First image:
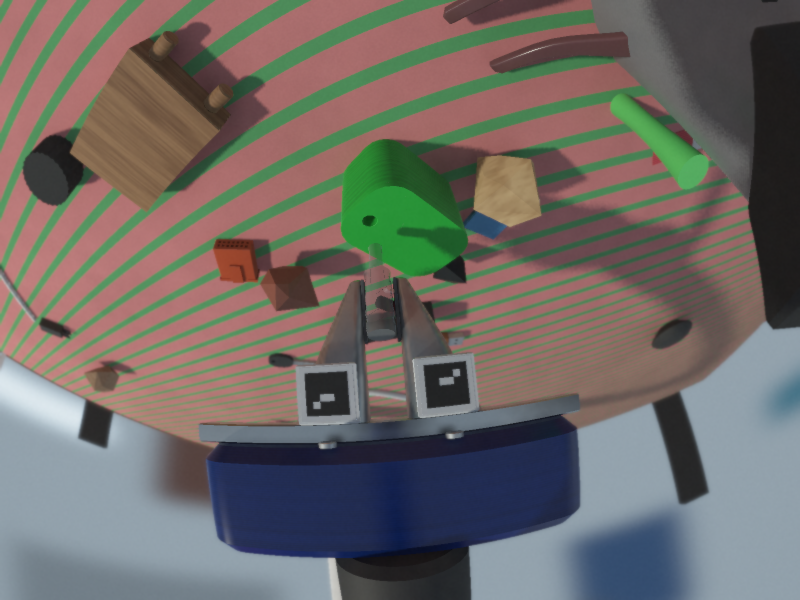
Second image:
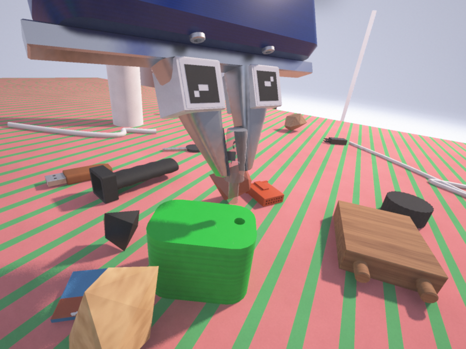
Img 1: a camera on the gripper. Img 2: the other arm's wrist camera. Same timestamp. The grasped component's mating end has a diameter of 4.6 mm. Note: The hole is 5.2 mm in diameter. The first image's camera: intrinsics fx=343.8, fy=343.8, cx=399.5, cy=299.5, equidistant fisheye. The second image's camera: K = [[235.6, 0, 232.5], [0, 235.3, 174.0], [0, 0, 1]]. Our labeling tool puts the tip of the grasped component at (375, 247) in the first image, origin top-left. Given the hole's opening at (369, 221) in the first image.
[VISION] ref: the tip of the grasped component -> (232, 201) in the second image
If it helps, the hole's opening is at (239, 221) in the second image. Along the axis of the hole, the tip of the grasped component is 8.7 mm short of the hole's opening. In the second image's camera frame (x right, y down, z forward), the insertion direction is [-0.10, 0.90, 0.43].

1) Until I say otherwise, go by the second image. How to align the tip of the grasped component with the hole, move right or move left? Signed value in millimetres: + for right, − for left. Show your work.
Tip at (232, 201), hole at (239, 221)
Gap along the axis ≈ 8.7 mm
Pushed straight in, it lands at (231, 217)
Its miss has a component of 8.6 px left
Scale that way ≈ 2.12 px/mm
Offset = 8.6 / 2.12 = 4.1 mm
Final answer: 4.1
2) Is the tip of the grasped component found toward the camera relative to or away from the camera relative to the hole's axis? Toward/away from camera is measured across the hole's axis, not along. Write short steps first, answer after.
The second image: tip at (232, 201), hole at (239, 221)
The first image: tip at (375, 247), hole at (369, 221)
Let g be the gap along the axis, d the offset away from the second image's camera, and s the offset to the right in the second image
s ≈ -4.1 mm
In the second image it looks 8.3 mm out along the axis: 0.81 g + 0.59 d + 0.01 s = 8.3
In the first image it looks 1.4 mm across the axis (right is positive): -0.7 d - 0.71 s = 1.4
Solving: g = 8.7 mm, d = 2.2 mm
Final answer: Away
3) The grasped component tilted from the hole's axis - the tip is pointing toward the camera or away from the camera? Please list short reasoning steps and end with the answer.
If it were straight, the grasped component would be seen about 58° from end-on
It's seen about 61° from end-on
Its tail end leans 61 - 58 = 3° away from the camera, so its tip points toward the camera
Final answer: Toward
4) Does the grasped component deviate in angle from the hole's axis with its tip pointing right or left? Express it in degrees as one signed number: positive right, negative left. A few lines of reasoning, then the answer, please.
Tip at (232, 201)
30 mm back along its center line: (236, 137)
If it were straight, that would be at (239, 139)
The difference has a component of 3.4 px left
At about 2.45 px/mm, that's 3.4 / 2.45 = 1.4 mm
Its tail end leans asin(1.4 / 30) = 3° that way, so its tip points right
Final answer: 3
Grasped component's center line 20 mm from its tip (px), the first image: (378, 296)
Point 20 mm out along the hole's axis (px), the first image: (372, 263)
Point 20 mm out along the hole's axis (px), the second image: (244, 183)
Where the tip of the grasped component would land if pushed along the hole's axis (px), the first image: (374, 230)
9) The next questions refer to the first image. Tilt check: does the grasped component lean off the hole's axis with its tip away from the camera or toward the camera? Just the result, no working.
Toward
